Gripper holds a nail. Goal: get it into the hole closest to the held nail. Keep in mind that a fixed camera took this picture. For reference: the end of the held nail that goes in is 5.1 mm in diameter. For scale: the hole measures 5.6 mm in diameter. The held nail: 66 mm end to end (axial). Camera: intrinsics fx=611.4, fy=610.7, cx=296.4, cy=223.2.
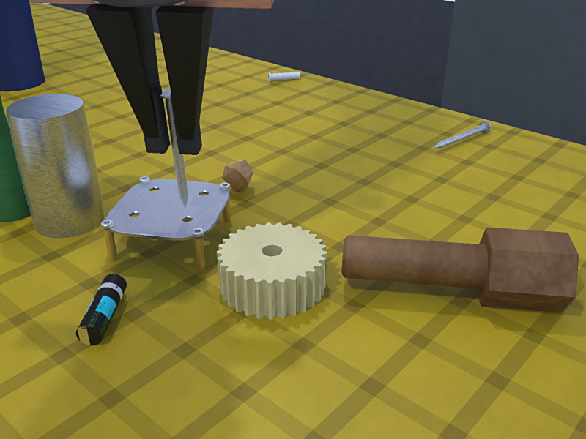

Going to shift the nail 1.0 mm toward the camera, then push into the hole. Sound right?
Not yet. That move goes the wrong way. Move the nail 1.0 mm away from the camera. Then push it straight in.

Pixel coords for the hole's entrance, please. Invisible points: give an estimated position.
[187, 218]

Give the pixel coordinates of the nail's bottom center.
[185, 208]

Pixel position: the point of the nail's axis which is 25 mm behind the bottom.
[179, 167]

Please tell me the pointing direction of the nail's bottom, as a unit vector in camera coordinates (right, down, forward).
[0.02, 0.85, 0.52]

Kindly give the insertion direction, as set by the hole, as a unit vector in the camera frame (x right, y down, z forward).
[0.00, 0.86, 0.51]

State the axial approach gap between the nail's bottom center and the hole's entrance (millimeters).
7.6 mm

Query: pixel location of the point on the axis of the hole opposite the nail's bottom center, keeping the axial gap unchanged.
[186, 207]

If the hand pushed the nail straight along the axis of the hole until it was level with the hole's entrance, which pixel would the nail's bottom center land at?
[186, 219]
